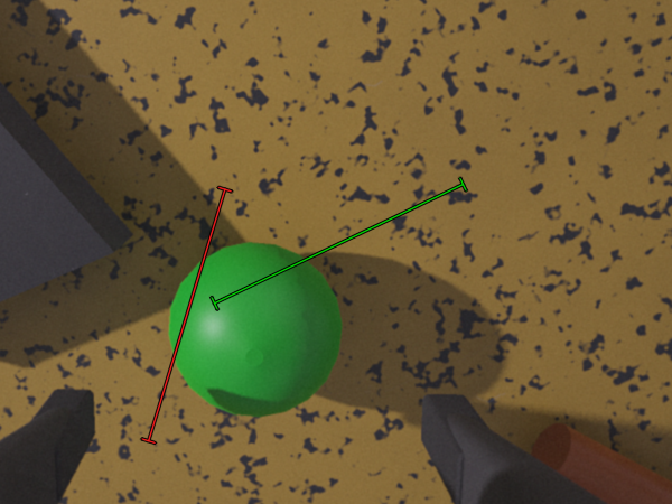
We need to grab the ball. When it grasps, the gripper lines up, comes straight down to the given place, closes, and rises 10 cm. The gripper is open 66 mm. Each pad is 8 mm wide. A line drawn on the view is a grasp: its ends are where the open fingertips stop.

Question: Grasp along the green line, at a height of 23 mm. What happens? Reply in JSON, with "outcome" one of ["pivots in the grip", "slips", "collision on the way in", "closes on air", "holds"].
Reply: {"outcome": "collision on the way in"}
